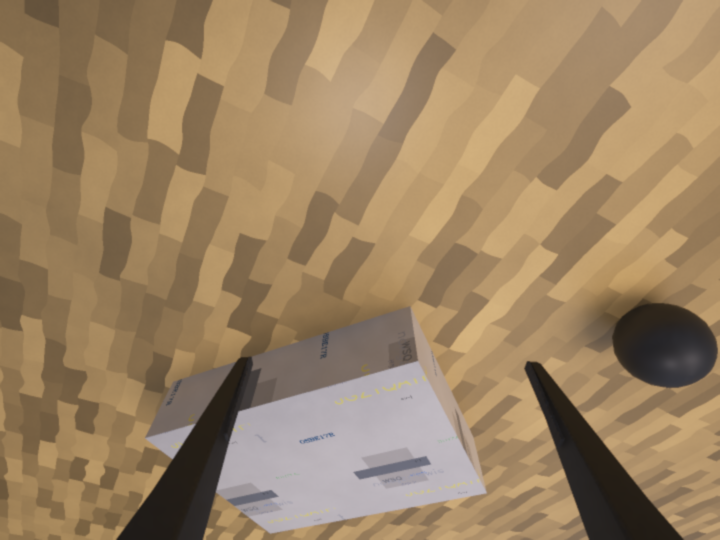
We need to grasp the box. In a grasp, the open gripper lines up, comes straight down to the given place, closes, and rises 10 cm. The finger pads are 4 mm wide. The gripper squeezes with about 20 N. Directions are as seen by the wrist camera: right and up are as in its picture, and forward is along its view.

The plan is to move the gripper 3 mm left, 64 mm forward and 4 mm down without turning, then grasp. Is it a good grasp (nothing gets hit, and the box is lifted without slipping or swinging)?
No

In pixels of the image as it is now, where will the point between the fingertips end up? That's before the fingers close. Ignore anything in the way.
(373, 341)

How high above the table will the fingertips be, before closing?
8 mm

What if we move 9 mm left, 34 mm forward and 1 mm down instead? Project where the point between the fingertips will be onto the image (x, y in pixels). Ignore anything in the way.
(364, 345)

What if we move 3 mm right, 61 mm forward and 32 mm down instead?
(385, 396)

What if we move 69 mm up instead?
(388, 174)

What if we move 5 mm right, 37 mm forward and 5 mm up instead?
(394, 332)
